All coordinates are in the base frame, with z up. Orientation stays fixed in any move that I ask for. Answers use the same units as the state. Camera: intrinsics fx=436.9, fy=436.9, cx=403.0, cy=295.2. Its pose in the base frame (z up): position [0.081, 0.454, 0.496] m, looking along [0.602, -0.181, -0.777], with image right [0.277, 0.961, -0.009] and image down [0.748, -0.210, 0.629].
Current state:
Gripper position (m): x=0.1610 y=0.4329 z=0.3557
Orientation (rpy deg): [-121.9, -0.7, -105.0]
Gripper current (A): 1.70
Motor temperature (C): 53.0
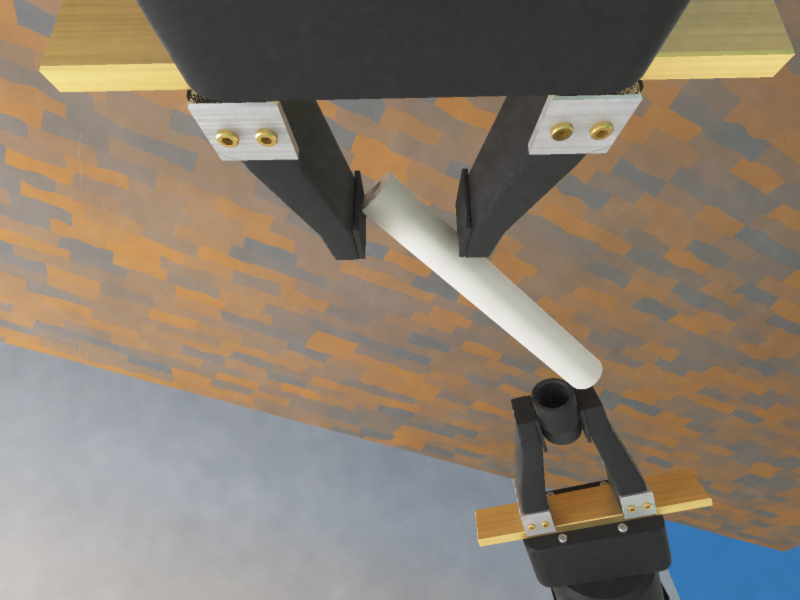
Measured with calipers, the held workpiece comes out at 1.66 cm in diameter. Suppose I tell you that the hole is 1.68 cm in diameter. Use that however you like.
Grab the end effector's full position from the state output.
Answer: x=0.1610 y=0.4329 z=0.3557

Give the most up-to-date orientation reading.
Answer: [-121.9, -0.7, -105.0]
